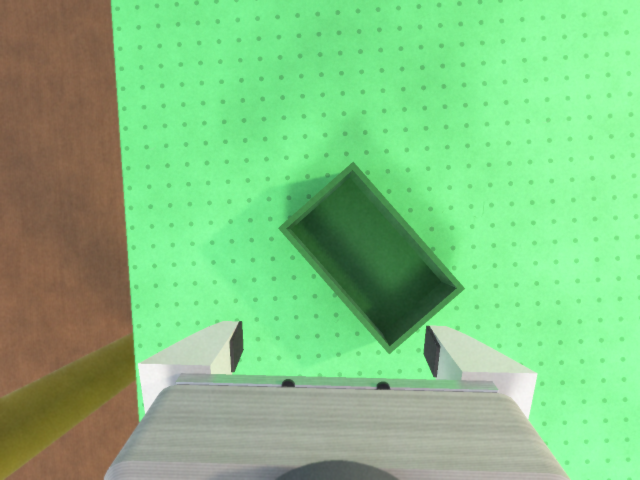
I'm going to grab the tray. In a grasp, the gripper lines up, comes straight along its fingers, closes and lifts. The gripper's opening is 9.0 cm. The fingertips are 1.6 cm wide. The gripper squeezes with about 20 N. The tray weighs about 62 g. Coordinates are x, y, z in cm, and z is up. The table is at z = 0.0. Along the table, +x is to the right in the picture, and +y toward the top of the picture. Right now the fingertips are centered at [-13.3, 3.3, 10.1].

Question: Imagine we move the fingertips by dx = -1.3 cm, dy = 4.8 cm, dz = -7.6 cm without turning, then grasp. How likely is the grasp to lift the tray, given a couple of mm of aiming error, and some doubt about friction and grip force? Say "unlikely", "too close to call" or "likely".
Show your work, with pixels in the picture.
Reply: Open fingertips: [249, 238] and [376, 240]
Their height above the table: 2.5 cm
Way in: clear.
The fingers overlap it by 1.2 cm from their tips.
Width at the pads: 1.8 cm
Once gripped, the pads press on it head-on.
Weight: about 62 g
Center of mass: [367, 256]
The pads can hold that.
Answer: likely

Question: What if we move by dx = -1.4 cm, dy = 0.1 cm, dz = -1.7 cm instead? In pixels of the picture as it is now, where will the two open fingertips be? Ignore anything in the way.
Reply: [224, 325] and [390, 328]

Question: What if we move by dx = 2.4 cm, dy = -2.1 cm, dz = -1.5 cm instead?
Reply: [294, 367] and [461, 371]

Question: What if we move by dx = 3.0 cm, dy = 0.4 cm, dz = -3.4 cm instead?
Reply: [307, 312] and [460, 315]

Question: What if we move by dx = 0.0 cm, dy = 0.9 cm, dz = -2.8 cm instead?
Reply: [254, 306] and [411, 310]
